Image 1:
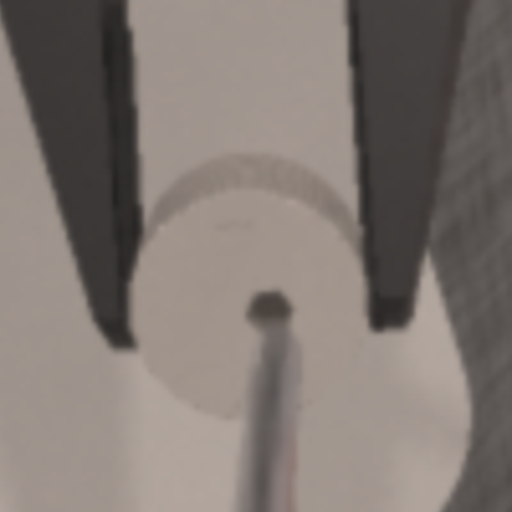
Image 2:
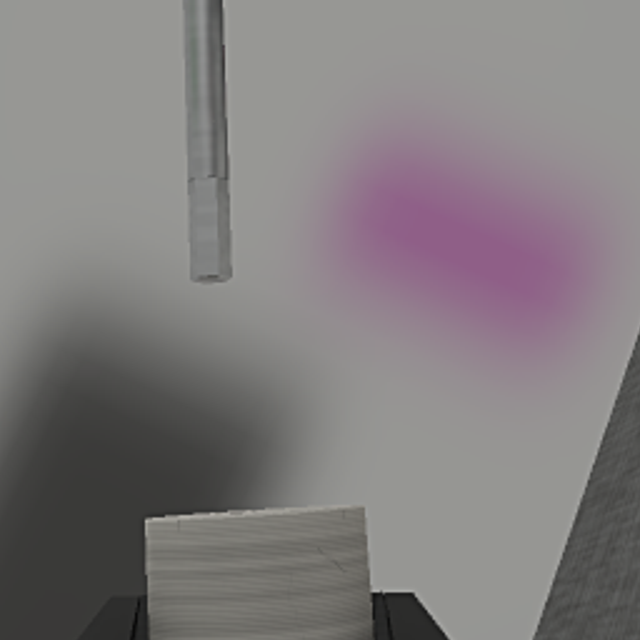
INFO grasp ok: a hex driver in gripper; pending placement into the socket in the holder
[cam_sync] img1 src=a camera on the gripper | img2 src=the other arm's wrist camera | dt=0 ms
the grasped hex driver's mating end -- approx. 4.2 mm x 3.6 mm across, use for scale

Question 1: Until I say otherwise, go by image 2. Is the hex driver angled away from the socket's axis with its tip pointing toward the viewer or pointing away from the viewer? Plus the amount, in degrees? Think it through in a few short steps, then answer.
If it were straight, the hex driver would be seen about 98° from end-on
It's seen about 99° from end-on
Its rear end leans 99 - 98 = 1° away from the viewer, so its tip points toward the viewer
=> Toward, 1°

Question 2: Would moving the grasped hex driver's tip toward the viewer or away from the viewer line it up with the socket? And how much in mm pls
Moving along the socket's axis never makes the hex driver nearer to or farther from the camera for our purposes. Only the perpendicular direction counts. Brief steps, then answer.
Image 2: tip at [211, 280], socket at [235, 513]
Image 1: tip at [277, 347], socket at [270, 312]
Let g be the gap along the axis, d the offset away from image 2's camera, and s the offset to the right in image 2
s ≈ -1.3 mm
In image 2 it looks 22.0 mm out along the axis: 1.0 g + 0.02 d = 22.0
In image 1 it looks 2.8 mm out along the axis: 0.27 g + 0.95 d + 0.17 s = 2.8
Solving: g = 22.1 mm, d = -3.1 mm
=> Away, 3.1 mm

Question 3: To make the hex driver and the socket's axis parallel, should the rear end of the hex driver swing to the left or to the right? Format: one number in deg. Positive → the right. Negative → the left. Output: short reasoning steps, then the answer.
Tip at [211, 280]
20 mm back along its center line: [205, 86]
If it were straight, that would be at [202, 85]
The difference has a component of 3.2 px to the right
At about 9.8 px/mm, that's 3.2 / 9.8 = 0.3 mm
Its rear end leans asin(0.3 / 20) = 1° that way, so its tip points to the left
=> -1

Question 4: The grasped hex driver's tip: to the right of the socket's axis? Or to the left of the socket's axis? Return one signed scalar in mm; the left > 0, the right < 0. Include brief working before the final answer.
Tip at [211, 280], socket at [235, 513]
Gap along the axis ≈ 22.0 mm
Pushed straight in, it lands at [222, 514]
Its miss has a component of 13.3 px to the left
Scale that way ≈ 10.54 px/mm
Offset = 13.3 / 10.54 = 1.3 mm
=> 1.3
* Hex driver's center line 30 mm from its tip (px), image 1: [266, 469]
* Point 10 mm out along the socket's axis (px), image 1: [268, 343]
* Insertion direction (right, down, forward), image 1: [-0.02, -0.33, 0.94]
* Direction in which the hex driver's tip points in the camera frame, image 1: [0.00, -0.34, 0.94]
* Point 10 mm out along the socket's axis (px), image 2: [230, 406]
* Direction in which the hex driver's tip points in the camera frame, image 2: [0.05, 0.96, -0.28]
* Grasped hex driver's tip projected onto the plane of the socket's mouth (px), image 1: [279, 278]

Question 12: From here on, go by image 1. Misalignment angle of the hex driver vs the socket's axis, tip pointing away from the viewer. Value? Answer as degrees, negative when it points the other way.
-1
